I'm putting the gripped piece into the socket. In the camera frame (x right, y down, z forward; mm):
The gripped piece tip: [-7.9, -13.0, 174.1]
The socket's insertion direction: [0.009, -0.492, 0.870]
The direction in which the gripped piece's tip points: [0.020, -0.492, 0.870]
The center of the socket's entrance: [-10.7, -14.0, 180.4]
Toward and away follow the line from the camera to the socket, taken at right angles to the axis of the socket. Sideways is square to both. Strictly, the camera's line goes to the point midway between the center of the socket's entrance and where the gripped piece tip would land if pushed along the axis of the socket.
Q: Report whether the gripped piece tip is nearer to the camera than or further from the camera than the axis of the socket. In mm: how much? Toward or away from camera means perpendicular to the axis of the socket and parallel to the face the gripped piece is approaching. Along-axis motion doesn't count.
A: 2.7 mm nearer
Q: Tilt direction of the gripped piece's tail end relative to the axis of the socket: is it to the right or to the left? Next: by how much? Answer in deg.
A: 1 degree left
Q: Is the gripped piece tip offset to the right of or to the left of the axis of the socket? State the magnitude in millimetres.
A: 2.5 mm right
